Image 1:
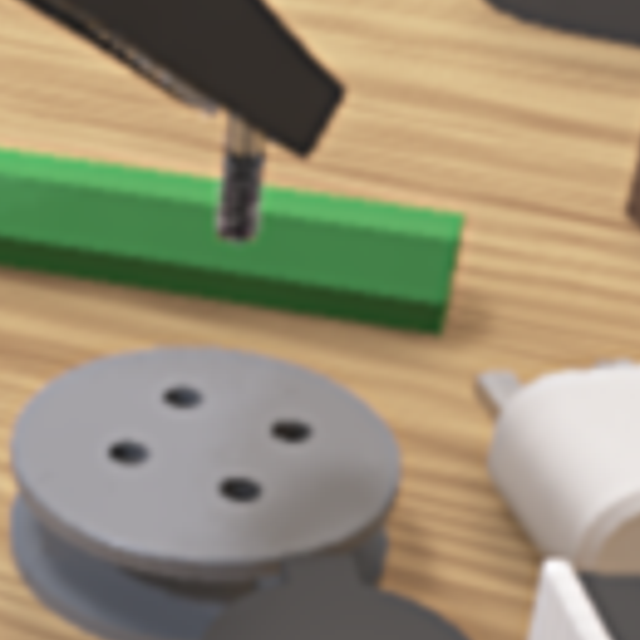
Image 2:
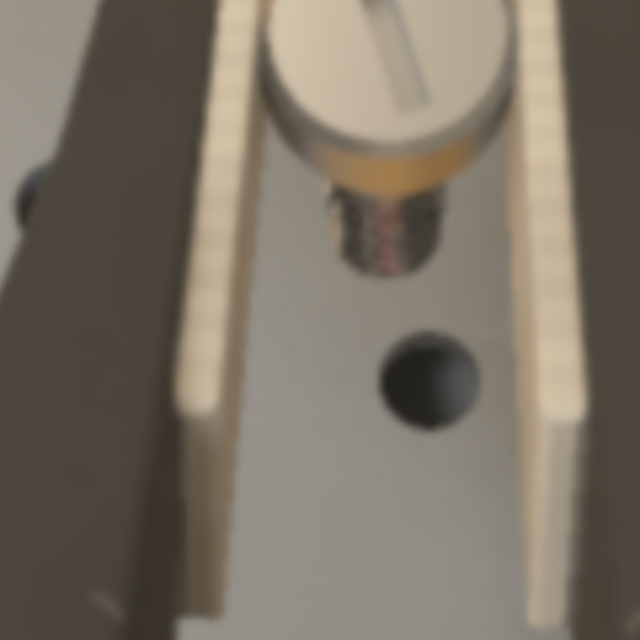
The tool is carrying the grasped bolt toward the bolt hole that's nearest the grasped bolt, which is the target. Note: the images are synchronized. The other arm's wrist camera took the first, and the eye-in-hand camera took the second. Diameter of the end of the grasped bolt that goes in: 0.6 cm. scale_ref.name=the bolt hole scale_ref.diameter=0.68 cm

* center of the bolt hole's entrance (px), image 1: (240, 489)
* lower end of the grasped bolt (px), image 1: (236, 233)
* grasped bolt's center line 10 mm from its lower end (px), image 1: (243, 166)
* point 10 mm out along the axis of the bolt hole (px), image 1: (246, 434)
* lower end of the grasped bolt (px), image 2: (386, 227)
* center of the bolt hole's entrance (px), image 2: (429, 380)
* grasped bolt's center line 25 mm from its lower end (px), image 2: (388, 50)
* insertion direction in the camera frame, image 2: [-0.01, 0.36, 0.93]
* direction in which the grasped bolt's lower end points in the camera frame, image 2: [0.00, 0.37, 0.93]
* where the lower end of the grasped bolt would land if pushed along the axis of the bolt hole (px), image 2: (382, 429)
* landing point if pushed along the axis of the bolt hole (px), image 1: (211, 488)

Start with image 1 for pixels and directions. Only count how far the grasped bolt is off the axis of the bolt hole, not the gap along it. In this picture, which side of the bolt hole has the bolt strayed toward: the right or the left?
It has strayed toward the left.

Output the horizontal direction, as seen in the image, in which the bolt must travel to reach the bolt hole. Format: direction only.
right
